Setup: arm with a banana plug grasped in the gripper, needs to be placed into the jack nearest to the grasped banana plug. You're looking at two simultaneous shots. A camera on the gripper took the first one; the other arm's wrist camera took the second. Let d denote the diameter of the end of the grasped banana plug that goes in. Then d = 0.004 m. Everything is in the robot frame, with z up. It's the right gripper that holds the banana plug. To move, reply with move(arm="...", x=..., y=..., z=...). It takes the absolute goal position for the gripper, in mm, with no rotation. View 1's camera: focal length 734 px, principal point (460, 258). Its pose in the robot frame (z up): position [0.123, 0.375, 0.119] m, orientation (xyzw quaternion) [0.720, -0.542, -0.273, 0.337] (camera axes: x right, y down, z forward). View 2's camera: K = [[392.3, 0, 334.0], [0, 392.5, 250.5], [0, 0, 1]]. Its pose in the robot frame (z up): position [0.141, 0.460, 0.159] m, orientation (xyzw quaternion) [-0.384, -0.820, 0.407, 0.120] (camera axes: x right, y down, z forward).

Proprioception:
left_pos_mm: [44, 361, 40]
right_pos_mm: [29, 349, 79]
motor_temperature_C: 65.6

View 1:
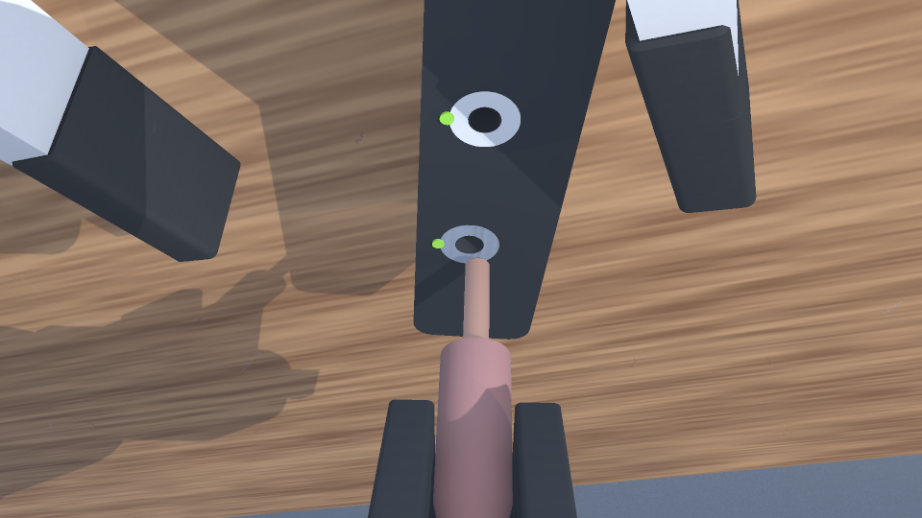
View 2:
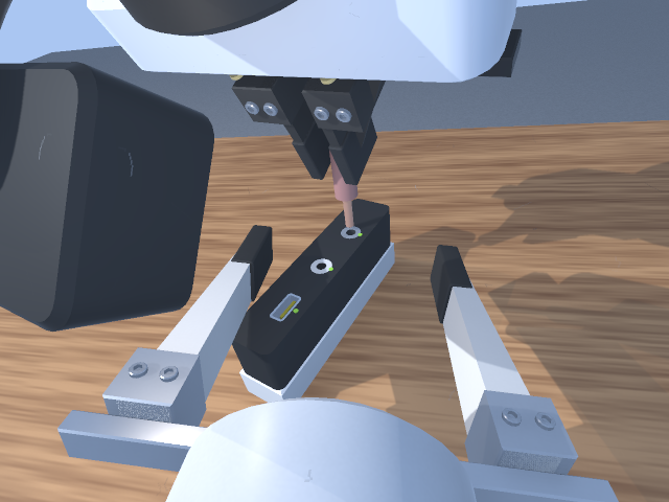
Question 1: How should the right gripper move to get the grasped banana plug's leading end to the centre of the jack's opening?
move(arm="right", x=31, y=351, z=77)
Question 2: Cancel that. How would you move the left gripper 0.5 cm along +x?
move(arm="left", x=49, y=361, z=40)
